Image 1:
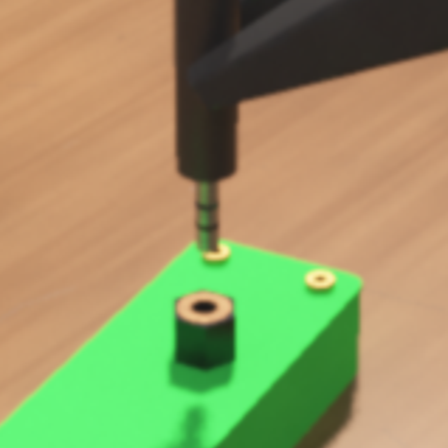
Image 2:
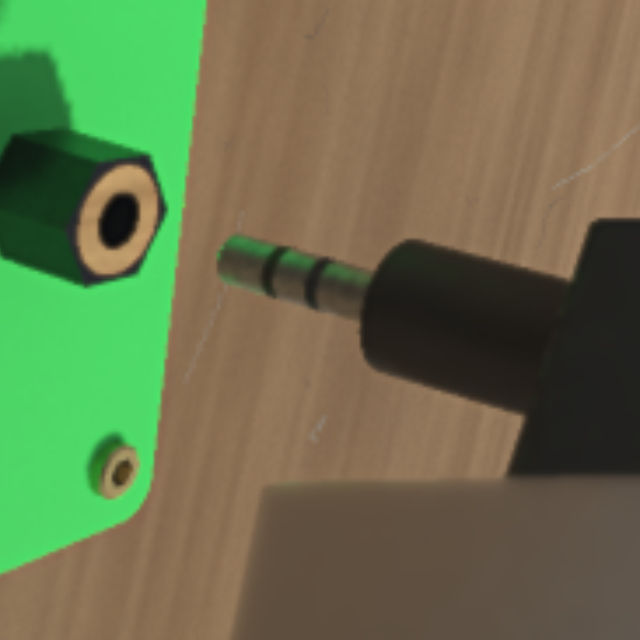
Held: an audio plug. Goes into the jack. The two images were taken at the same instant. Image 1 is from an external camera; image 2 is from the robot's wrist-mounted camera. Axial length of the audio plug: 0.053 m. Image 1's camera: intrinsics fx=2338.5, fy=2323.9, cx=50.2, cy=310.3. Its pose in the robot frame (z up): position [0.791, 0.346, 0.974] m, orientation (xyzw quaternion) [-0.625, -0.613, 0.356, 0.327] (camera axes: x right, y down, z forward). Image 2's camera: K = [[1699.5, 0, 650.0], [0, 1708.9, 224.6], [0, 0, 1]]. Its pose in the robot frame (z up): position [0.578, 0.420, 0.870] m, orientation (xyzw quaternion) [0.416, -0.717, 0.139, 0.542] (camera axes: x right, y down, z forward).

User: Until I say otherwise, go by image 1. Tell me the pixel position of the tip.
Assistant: (207, 249)

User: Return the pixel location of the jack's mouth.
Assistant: (204, 307)

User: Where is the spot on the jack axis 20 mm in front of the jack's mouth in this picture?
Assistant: (203, 188)

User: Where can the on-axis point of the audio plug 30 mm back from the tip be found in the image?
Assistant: (206, 66)

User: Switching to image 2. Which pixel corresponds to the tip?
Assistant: (228, 257)

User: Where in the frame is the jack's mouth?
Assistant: (118, 220)

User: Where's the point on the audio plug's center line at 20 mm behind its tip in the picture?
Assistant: (479, 328)

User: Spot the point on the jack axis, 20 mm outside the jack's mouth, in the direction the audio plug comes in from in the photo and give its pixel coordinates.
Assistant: (355, 296)

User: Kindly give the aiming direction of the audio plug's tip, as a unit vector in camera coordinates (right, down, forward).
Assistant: [-0.89, -0.22, 0.41]

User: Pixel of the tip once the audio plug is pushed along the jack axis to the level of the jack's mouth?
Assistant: (111, 219)

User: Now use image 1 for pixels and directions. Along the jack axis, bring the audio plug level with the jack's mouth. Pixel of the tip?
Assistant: (208, 309)

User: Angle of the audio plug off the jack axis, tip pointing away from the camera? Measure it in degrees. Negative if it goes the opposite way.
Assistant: 3

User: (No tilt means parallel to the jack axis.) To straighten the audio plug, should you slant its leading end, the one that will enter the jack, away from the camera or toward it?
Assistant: toward

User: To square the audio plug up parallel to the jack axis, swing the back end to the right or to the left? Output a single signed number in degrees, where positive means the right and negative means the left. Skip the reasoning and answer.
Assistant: 0
